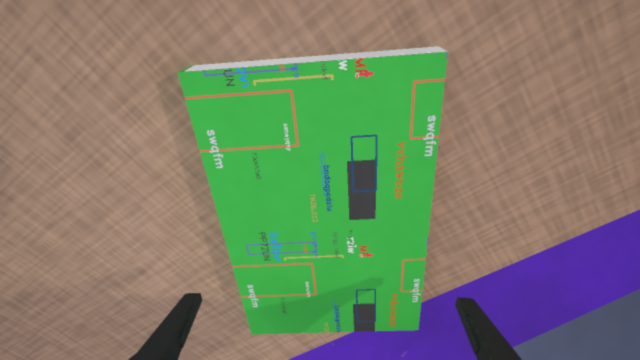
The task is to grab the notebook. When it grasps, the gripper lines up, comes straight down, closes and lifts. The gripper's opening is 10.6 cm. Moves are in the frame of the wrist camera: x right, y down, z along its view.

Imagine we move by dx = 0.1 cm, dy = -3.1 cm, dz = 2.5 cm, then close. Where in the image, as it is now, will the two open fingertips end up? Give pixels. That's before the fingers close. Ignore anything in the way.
[222, 215] and [437, 218]

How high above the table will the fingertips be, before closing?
0.2 cm

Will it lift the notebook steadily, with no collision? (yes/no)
yes

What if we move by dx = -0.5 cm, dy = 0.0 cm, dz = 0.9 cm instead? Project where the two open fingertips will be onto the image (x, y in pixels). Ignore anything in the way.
[197, 289] and [435, 293]

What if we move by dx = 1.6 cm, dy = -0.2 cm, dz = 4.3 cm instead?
[259, 265] and [454, 267]

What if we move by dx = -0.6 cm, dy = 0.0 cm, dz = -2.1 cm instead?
[164, 316] and [464, 322]
